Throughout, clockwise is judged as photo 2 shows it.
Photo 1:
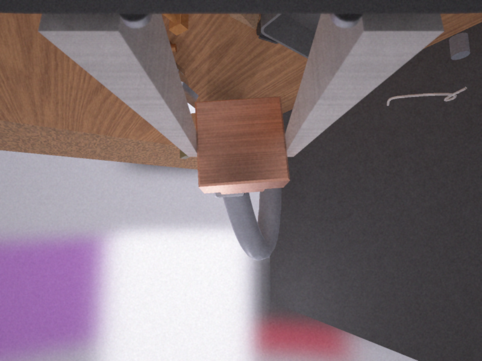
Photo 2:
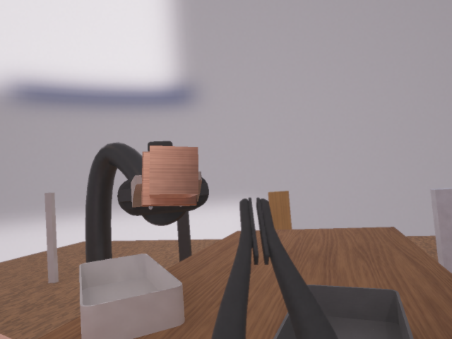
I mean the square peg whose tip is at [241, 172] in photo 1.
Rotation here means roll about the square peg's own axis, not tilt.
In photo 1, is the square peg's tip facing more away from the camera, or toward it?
away
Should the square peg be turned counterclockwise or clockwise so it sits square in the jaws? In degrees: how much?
4° counterclockwise
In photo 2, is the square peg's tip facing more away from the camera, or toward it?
toward
